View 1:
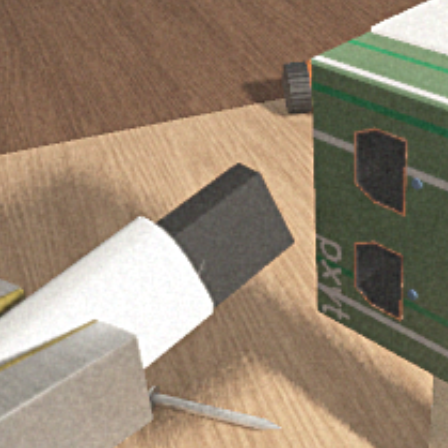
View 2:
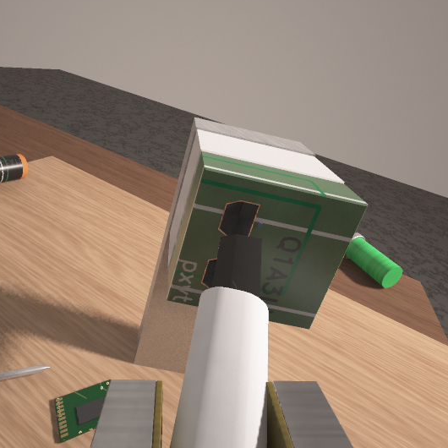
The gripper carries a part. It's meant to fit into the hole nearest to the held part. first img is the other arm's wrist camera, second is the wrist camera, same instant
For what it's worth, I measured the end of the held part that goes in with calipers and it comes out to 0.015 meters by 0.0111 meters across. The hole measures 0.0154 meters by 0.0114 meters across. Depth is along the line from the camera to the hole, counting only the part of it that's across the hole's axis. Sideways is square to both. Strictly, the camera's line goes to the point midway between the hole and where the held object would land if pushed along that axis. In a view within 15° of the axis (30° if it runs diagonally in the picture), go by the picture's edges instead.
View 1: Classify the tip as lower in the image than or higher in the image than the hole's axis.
higher

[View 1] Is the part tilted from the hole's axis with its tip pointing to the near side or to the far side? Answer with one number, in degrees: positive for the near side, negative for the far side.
19

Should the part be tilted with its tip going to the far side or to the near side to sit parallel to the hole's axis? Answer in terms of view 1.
far side

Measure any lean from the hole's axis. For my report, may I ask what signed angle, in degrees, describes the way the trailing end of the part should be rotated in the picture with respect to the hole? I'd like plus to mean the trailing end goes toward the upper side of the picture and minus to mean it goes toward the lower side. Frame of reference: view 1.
+6°

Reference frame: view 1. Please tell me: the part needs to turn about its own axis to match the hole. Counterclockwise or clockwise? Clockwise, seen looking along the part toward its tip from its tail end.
clockwise

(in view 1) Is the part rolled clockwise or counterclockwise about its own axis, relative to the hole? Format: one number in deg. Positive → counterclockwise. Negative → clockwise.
12
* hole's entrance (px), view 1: x=379, y=168
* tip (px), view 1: x=261, y=198
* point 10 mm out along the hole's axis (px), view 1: x=345, y=190
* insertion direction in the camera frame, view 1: [0.64, -0.37, 0.68]
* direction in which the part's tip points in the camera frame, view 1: [0.73, -0.56, 0.40]
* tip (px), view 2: x=238, y=252
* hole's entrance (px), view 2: x=237, y=220
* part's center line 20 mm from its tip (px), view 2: x=231, y=320
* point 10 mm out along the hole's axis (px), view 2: x=242, y=235
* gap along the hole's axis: 25.8 mm
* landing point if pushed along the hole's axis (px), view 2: x=226, y=207
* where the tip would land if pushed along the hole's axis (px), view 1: x=357, y=141
